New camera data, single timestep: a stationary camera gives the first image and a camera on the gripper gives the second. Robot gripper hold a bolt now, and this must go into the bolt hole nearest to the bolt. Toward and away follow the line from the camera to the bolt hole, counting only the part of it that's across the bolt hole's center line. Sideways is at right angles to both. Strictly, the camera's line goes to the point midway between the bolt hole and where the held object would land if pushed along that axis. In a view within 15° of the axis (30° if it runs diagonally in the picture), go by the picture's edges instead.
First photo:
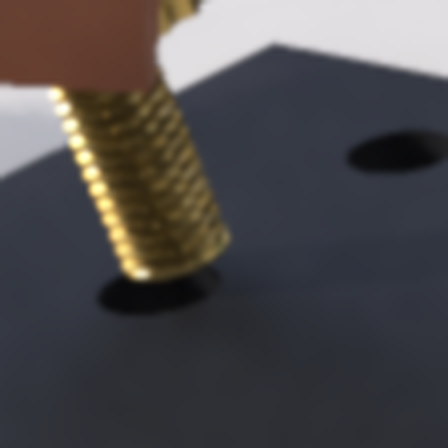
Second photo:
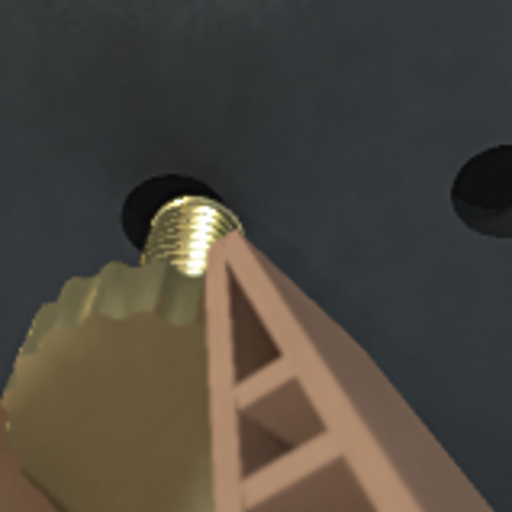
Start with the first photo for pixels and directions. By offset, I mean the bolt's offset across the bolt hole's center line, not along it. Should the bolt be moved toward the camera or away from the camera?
toward the camera
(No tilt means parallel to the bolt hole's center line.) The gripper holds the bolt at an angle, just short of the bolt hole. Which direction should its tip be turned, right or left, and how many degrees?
Left, 8 degrees
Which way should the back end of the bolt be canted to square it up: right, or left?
It should be canted right.
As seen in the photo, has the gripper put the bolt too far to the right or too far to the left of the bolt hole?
It has put it too far to the right.
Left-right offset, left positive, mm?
-2 mm
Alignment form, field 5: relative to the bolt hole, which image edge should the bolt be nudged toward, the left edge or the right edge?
Left edge
